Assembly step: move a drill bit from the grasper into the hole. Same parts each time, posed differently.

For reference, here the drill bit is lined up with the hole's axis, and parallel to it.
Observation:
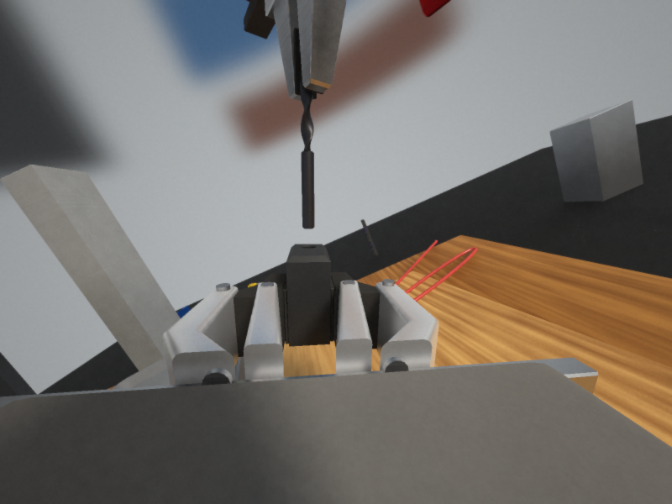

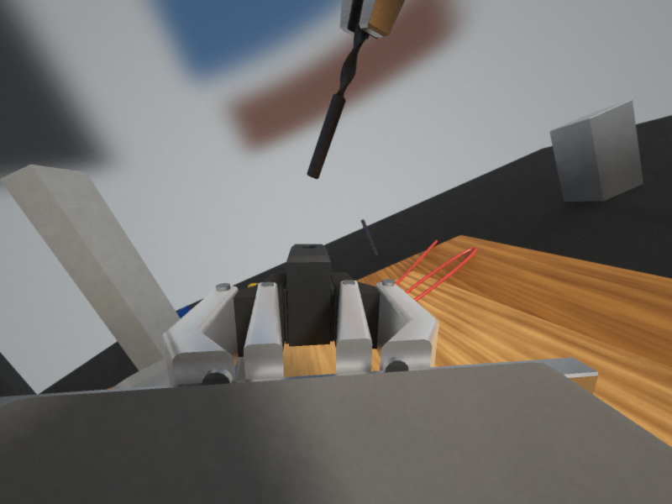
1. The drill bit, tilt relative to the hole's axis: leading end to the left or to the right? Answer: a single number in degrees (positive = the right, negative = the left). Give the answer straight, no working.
-19.9
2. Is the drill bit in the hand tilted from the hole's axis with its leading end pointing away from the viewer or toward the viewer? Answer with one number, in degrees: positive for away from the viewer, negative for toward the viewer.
7.9
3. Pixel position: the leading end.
[312, 177]
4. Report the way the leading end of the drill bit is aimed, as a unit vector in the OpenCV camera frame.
[-0.36, 0.88, 0.31]

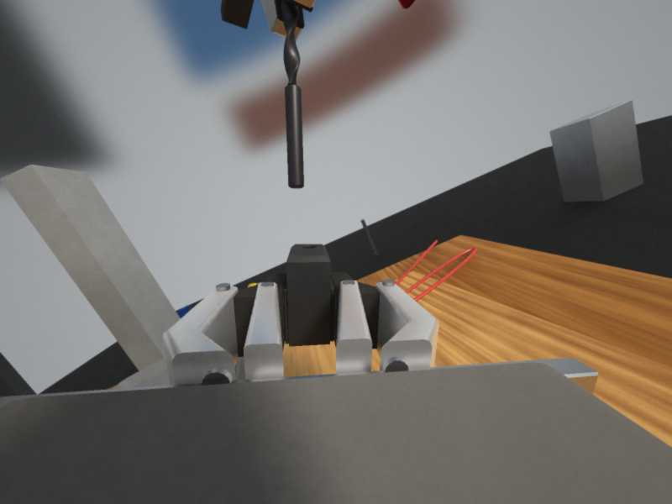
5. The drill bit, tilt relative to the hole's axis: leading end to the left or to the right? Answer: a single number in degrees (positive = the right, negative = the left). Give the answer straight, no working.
0.8
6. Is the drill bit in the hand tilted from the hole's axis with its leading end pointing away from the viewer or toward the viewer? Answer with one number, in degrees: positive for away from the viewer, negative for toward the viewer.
-6.6
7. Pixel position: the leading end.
[296, 187]
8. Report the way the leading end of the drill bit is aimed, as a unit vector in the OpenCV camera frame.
[0.02, 0.99, 0.12]

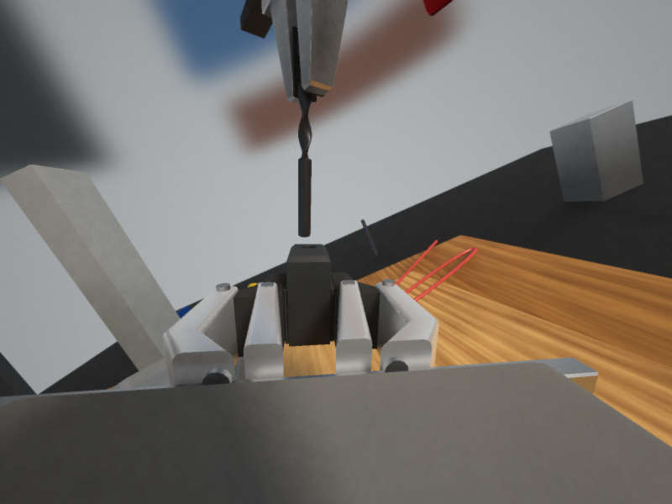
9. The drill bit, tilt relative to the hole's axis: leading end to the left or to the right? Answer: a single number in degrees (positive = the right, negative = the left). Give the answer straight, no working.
-1.3
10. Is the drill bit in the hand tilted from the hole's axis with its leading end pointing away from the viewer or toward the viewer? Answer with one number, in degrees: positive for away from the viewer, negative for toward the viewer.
4.8
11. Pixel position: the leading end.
[304, 236]
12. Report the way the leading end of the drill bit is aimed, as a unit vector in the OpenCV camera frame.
[-0.04, 0.95, 0.31]

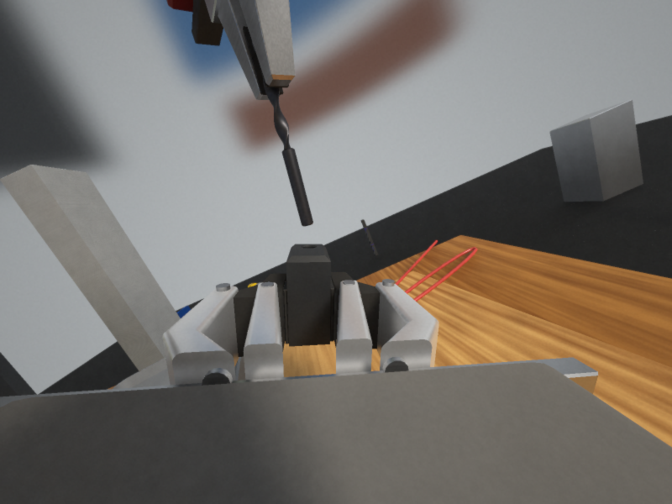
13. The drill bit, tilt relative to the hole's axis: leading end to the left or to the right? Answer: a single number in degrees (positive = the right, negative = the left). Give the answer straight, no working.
14.0
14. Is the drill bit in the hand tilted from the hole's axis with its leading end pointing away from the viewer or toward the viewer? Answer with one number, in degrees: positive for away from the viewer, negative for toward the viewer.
1.2
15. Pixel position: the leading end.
[307, 225]
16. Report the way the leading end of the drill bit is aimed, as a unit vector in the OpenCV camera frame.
[0.23, 0.94, 0.27]

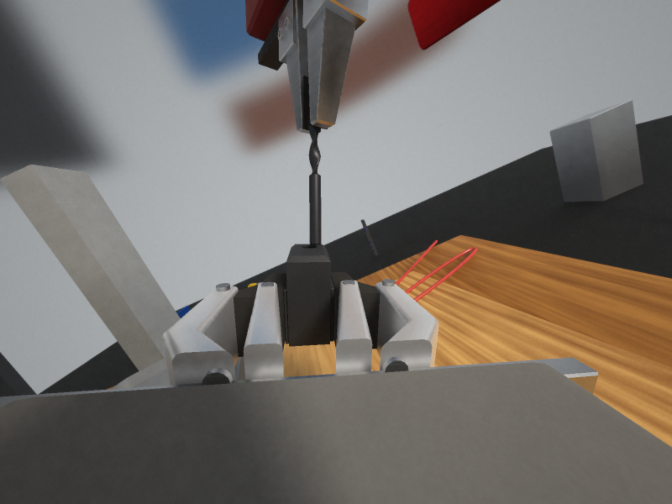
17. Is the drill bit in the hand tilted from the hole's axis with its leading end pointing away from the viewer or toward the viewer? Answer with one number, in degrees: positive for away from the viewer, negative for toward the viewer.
-11.7
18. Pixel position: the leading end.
[315, 244]
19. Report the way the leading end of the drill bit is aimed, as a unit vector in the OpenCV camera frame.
[0.01, 1.00, 0.03]

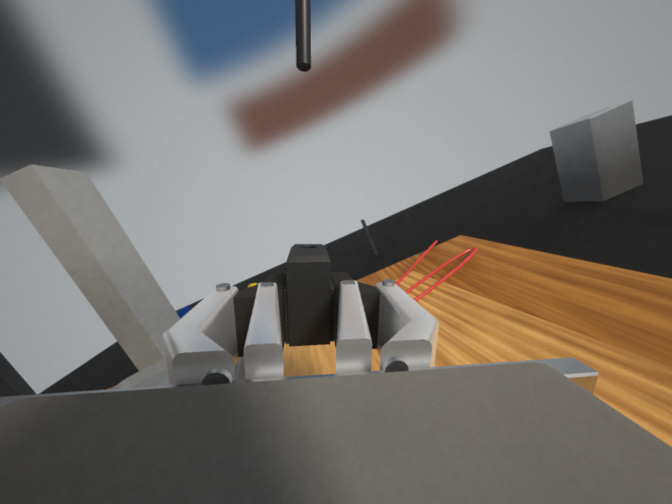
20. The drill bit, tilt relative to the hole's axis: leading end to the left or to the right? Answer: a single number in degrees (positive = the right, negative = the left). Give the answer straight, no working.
0.0
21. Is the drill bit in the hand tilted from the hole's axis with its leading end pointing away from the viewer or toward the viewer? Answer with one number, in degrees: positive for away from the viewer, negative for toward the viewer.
0.0
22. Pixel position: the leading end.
[303, 68]
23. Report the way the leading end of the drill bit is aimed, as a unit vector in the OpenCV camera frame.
[-0.01, 0.97, 0.23]

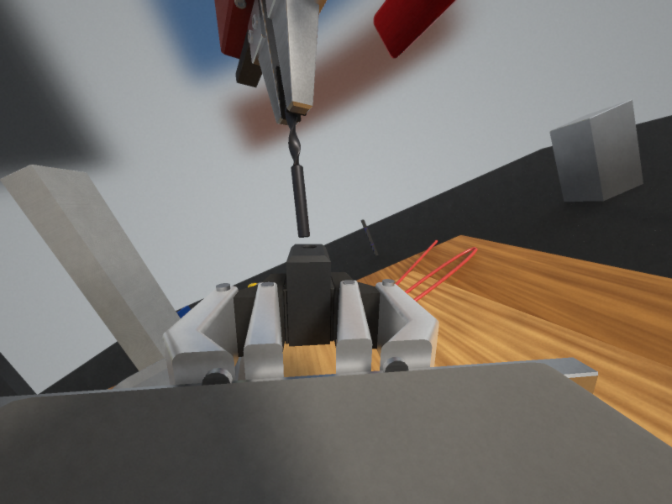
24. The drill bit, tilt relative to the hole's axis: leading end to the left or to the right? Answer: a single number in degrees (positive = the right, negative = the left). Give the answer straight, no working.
5.2
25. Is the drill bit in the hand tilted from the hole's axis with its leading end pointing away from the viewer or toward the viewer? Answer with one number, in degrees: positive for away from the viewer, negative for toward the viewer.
-9.5
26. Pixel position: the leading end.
[304, 237]
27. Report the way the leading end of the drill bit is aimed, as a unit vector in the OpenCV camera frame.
[0.10, 0.99, 0.08]
